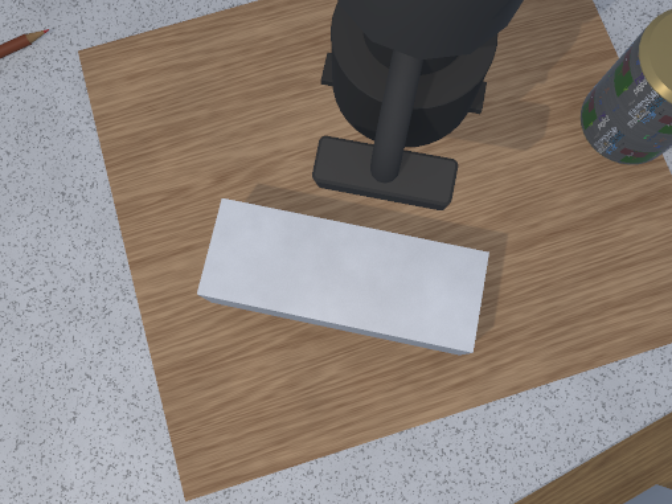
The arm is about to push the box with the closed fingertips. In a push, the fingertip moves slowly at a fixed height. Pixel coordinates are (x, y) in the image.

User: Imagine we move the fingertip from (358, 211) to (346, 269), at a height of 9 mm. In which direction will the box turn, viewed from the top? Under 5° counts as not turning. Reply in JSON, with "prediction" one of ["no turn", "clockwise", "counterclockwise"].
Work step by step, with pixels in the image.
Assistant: In the image, it goes mostly down.
The center of mass is at (343, 278).
The push's line passes through the center of mass.
Pushing down, through the center of mass, slides it with almost no turn.
Answer: {"prediction": "no turn"}
